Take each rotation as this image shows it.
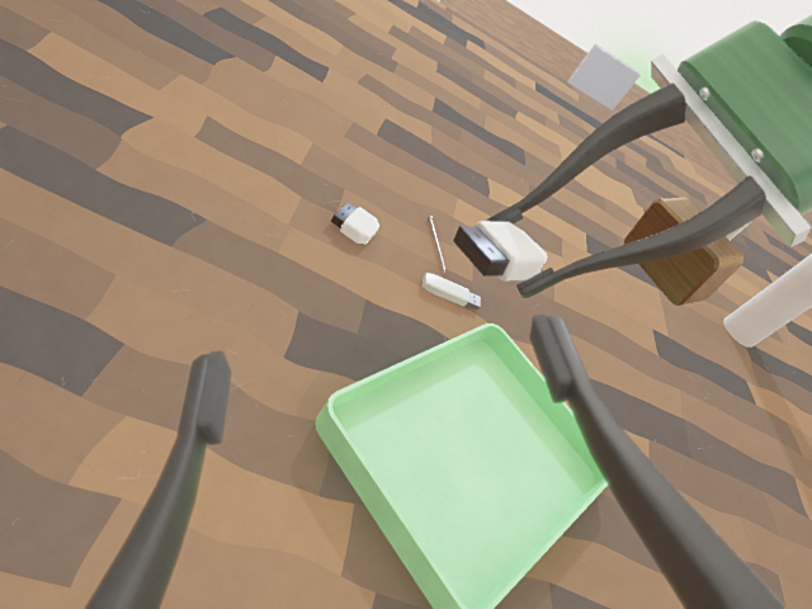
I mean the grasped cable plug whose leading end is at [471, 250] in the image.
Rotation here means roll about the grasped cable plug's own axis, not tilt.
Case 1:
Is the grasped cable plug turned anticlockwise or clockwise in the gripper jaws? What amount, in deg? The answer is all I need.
anticlockwise, 16°

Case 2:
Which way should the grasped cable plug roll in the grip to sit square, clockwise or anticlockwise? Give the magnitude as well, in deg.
clockwise, 16°
